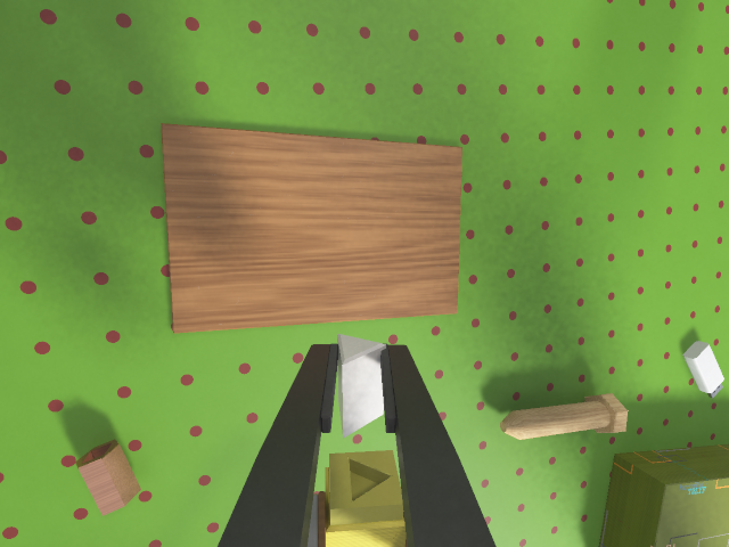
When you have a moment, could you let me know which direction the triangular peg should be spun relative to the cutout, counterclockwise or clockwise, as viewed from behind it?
Clockwise
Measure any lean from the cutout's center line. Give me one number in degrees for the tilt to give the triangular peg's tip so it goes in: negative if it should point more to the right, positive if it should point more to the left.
+1.7°
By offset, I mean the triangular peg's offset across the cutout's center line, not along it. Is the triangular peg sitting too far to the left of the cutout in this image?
Yes
